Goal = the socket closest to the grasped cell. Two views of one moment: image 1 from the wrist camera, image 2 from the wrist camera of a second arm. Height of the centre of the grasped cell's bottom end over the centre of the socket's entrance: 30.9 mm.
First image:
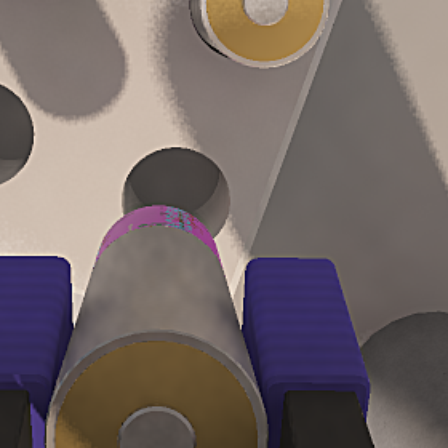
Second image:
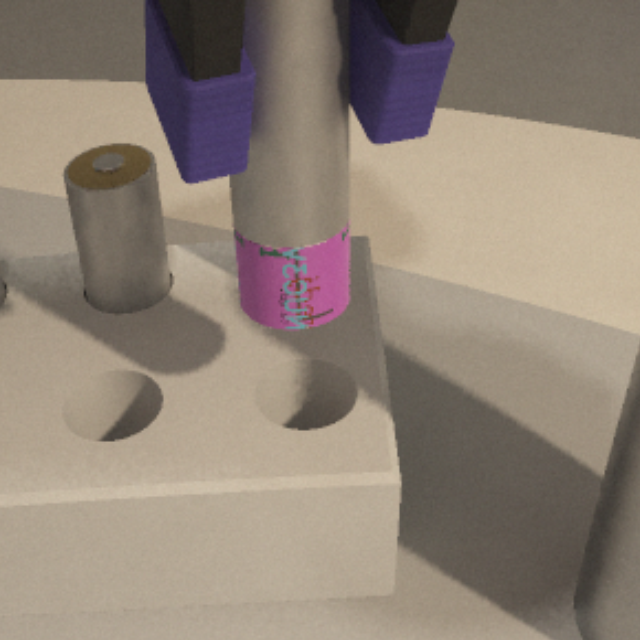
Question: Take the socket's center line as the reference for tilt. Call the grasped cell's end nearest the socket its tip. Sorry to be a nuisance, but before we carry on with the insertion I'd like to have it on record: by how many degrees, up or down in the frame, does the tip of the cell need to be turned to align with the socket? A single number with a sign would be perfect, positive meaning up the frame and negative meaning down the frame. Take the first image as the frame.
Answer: +3°
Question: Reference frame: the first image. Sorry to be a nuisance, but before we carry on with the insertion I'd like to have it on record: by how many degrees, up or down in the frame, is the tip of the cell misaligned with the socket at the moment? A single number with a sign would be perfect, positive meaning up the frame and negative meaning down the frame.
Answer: -3°
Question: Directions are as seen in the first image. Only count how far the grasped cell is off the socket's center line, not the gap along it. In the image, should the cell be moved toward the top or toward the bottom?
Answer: Top
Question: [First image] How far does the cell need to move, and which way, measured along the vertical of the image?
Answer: 4.8 mm toward the top
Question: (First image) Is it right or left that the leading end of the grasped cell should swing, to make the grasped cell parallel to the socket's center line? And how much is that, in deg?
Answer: 0°
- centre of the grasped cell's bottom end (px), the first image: (158, 266)
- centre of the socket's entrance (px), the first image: (175, 201)
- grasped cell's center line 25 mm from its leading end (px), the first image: (157, 306)
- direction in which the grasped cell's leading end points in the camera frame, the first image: [-0.02, -0.08, 1.00]
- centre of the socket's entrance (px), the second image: (305, 393)
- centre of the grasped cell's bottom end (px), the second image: (295, 297)
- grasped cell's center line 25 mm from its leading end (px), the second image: (289, 185)
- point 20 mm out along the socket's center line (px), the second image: (303, 322)
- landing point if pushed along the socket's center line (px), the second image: (299, 411)
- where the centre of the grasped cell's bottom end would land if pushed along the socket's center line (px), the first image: (159, 224)
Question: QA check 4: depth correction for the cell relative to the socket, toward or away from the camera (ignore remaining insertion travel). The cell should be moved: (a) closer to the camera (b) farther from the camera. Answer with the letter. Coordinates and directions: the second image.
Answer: b
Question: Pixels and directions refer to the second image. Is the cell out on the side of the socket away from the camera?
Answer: No
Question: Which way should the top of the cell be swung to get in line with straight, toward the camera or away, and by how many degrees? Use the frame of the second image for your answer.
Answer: Toward the camera, 3°
